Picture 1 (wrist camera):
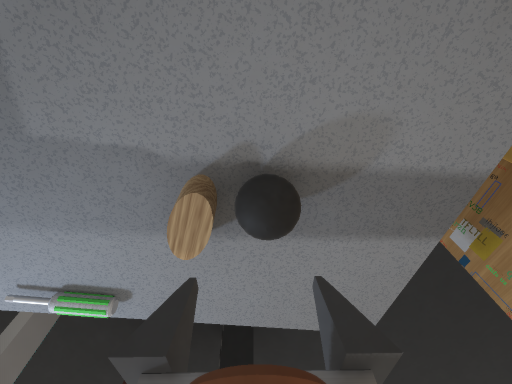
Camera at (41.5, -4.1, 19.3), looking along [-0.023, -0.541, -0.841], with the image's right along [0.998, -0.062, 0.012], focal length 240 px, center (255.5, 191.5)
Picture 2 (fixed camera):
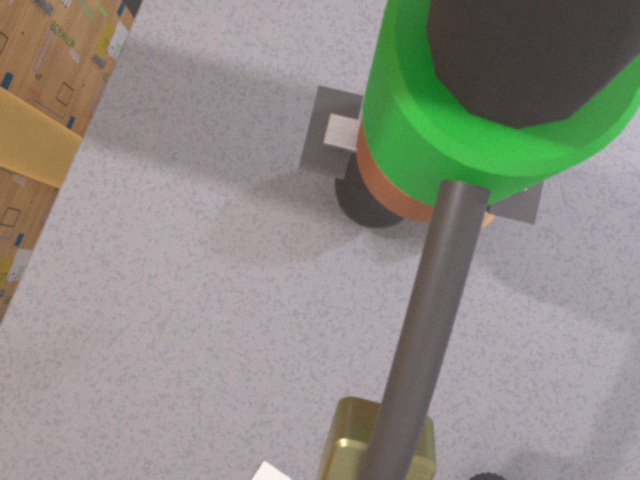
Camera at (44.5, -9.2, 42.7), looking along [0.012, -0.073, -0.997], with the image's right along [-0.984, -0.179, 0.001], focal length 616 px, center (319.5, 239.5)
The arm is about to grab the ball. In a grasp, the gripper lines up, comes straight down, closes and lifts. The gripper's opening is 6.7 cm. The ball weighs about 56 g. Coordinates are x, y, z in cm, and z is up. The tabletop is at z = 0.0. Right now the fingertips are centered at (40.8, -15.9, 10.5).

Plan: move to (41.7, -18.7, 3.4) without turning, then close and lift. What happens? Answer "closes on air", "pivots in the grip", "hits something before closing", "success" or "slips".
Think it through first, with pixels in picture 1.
Open fingertips: (228, 232) and (304, 231)
Their height above the table: 3.4 cm
Way in: clear.
The fingers overlap it by 1.5 cm from their tips.
They meet a corner or a slope.
That's too steep for friction to hold.
Answer: slips
